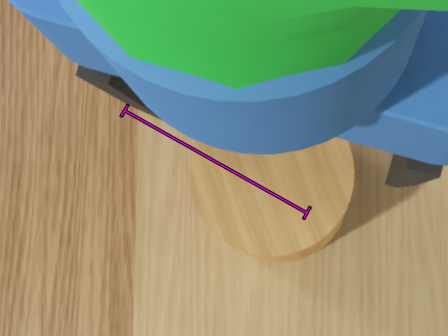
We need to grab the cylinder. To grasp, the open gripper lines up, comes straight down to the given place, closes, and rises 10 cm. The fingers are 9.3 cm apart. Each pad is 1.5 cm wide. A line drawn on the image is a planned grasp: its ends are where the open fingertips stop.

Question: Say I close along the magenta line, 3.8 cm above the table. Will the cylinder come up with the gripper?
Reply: No.
